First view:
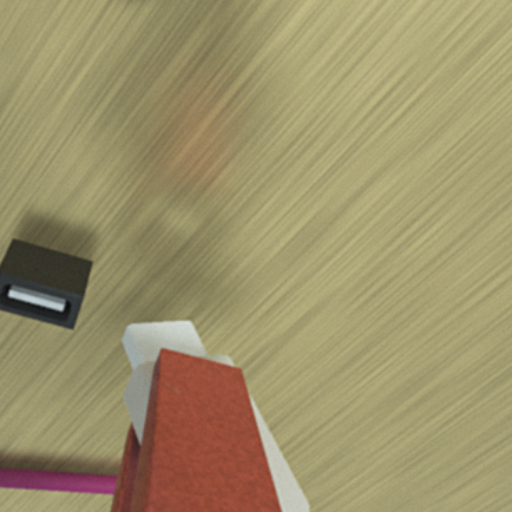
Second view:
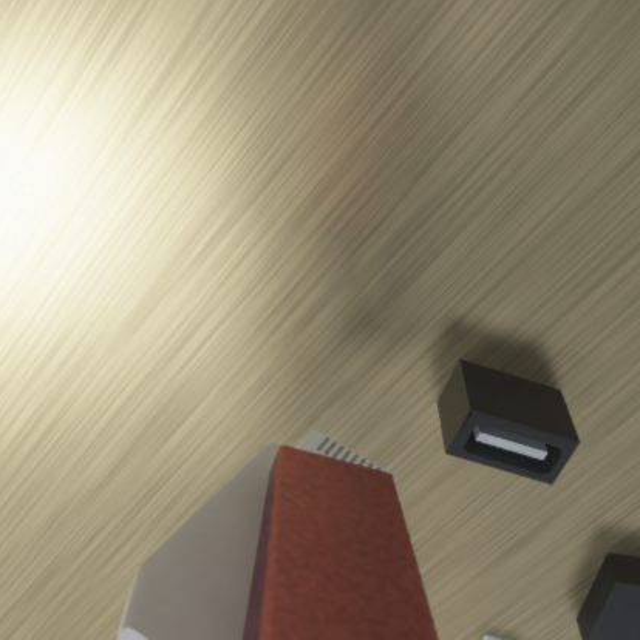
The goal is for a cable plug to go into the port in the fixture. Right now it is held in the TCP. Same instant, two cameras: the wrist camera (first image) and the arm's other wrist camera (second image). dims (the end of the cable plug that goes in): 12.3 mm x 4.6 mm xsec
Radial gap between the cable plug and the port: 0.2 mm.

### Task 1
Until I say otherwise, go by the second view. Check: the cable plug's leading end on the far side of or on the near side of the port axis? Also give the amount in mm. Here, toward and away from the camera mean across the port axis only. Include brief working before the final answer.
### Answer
The second view: tip at [349, 464], port at [512, 450]
The first view: tip at [156, 330], port at [35, 303]
Let g be the gap along the axis, d the offset away from the second view's camera, and s the offset to the right in the second view
s ≈ -21.2 mm
In the second view it looks -2.5 mm out along the axis: 0.67 g + 0.73 d + 0.1 s = -2.5
In the first view it looks -1.9 mm out along the axis: 0.63 g - 0.65 d + 0.41 s = -1.9
Solving: g = 5.3 mm, d = -5.3 mm
Final answer: near side, 5.3 mm

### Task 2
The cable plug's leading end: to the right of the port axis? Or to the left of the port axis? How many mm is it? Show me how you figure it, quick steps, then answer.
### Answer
Tip at [349, 464], port at [512, 450]
Gap along the axis ≈ 5.3 mm
Pushed straight in, it lands at [348, 437]
Its miss has a component of 160.9 px left
Scale that way ≈ 7.59 px/mm
Offset = 160.9 / 7.59 = 21.2 mm
Final answer: left, 21.2 mm

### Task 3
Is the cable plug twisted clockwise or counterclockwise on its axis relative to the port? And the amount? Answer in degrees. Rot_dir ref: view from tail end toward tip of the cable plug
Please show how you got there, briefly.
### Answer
Across its tip, its midline runs from [307, 440] to [391, 489]
Matched to the port, that would run from [308, 440] to [391, 490]
So it's rolled about 1° counterclockwise
Final answer: counterclockwise, 1°

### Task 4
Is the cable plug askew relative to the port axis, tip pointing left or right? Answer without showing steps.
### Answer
right

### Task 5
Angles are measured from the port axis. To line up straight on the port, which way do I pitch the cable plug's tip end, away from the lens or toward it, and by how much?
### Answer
Toward the lens, 17°

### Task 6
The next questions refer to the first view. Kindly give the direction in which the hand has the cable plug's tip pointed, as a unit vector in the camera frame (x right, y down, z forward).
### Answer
[-0.36, -0.63, 0.69]

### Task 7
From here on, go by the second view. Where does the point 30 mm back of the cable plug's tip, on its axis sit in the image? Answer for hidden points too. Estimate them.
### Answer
[235, 606]

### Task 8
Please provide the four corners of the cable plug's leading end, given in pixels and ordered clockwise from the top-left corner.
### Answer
[313, 426], [398, 476], [384, 503], [302, 454]

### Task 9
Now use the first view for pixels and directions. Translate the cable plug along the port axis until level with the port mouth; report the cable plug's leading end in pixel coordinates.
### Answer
[158, 311]

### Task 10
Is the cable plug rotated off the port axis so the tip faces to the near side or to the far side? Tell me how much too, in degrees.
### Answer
near side, 7°

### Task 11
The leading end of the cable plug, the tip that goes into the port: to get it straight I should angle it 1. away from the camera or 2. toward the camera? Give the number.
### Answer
1
